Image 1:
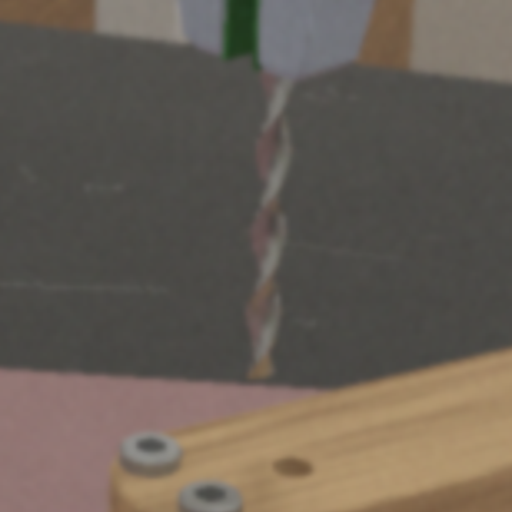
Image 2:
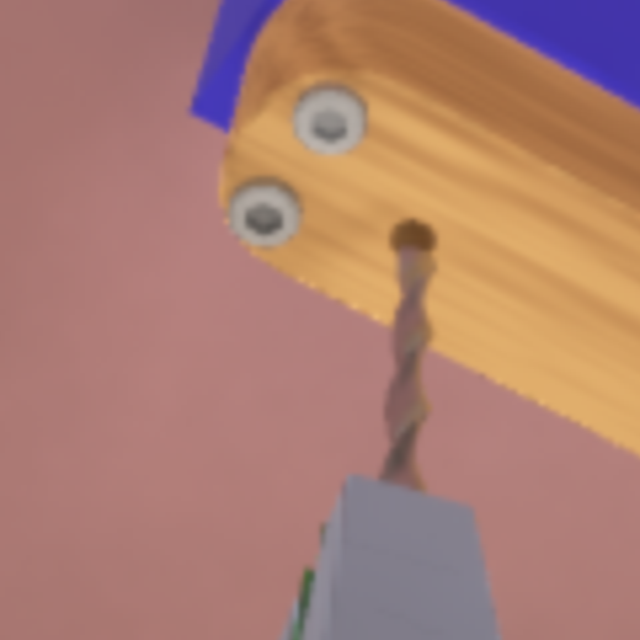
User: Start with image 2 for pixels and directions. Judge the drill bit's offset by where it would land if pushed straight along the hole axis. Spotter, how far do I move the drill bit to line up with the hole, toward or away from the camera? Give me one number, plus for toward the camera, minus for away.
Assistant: -4.6 mm
